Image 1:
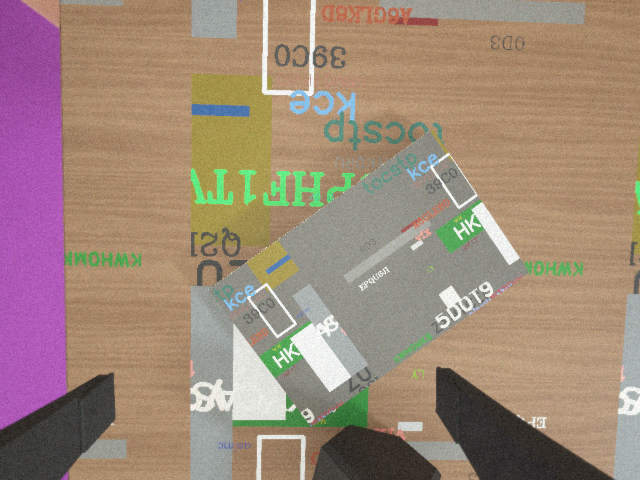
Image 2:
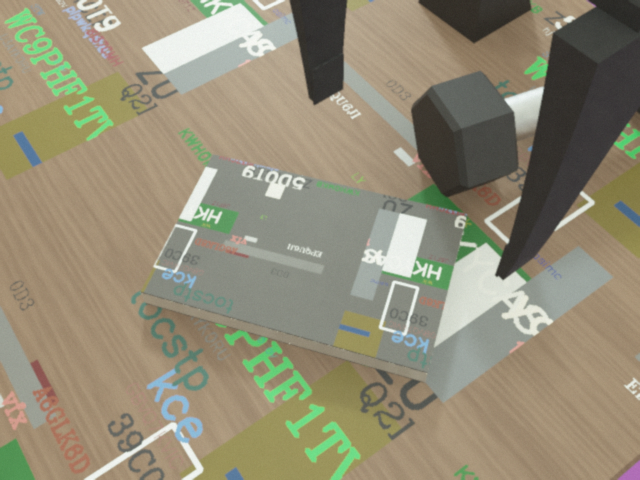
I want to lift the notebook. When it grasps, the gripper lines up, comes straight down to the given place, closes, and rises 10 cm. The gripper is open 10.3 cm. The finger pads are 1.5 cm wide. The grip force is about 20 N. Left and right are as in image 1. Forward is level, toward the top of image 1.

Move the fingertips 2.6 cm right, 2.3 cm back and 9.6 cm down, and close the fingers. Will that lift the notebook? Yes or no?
No
